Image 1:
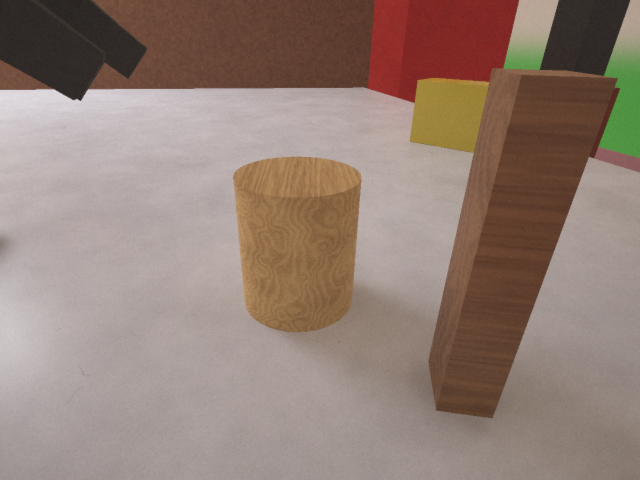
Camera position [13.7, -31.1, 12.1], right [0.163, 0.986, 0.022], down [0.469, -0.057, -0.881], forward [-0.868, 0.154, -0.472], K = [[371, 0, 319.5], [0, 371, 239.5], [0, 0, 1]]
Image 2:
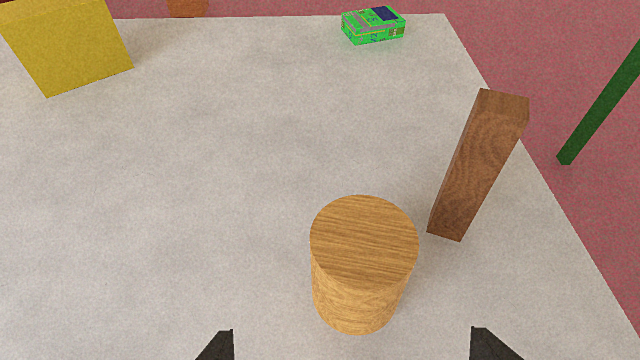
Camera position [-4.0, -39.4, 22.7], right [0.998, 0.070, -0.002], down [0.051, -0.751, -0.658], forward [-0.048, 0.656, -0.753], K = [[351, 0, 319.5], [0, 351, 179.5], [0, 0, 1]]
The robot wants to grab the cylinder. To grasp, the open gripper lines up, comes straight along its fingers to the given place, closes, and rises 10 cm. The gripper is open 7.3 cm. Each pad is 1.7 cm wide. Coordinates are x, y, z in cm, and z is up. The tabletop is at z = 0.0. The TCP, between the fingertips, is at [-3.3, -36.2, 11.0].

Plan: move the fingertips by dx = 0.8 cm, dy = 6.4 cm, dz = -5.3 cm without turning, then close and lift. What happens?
It's held firmly, and lifts cleanly.

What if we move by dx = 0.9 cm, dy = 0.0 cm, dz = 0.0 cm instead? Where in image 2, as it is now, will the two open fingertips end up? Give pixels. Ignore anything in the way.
[263, 356] and [499, 353]

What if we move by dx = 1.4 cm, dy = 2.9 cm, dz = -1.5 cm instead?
[292, 289] and [476, 287]
